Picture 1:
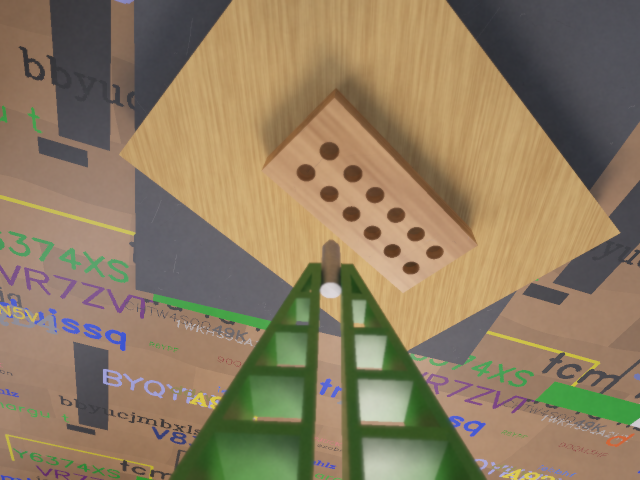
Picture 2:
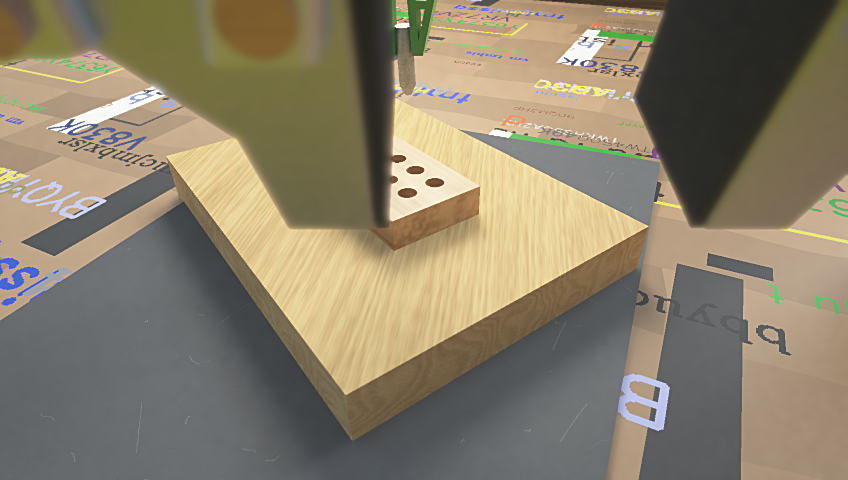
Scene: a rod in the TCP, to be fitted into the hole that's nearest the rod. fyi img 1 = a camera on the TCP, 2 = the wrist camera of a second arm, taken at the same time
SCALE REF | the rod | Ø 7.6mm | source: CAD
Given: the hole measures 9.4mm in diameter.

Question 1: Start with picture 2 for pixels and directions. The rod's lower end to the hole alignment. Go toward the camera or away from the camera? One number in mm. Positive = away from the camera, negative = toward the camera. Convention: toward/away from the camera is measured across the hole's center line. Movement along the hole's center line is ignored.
-2.6
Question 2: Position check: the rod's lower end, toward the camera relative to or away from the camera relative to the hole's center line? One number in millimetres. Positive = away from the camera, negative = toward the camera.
2.6
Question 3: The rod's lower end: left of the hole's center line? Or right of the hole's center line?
left
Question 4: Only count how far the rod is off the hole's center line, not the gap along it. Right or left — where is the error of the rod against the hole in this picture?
Left
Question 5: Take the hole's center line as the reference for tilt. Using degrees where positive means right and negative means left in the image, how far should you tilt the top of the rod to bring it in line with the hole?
2°
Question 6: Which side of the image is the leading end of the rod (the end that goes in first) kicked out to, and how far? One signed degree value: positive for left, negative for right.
-2°
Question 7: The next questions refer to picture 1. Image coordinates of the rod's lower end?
[331, 242]
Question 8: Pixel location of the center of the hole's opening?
[329, 194]
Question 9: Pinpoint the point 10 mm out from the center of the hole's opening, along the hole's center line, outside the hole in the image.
[328, 204]
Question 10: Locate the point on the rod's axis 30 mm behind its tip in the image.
[330, 289]
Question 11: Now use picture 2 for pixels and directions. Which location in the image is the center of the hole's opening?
[415, 170]
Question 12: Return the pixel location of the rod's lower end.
[408, 94]
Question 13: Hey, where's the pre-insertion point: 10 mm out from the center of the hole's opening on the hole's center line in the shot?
[414, 152]
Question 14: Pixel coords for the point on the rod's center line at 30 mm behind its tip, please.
[403, 26]
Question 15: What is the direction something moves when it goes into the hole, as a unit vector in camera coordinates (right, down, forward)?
[0.02, 0.82, 0.57]
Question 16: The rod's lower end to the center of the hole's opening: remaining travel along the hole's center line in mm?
38.5 mm
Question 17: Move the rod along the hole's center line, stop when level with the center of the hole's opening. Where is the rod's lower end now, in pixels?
[410, 167]
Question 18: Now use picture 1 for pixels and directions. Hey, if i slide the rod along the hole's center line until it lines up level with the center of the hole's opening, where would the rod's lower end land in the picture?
[334, 198]
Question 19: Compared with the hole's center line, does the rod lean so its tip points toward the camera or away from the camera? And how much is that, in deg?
0 degrees
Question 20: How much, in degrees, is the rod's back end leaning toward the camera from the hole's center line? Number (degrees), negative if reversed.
0
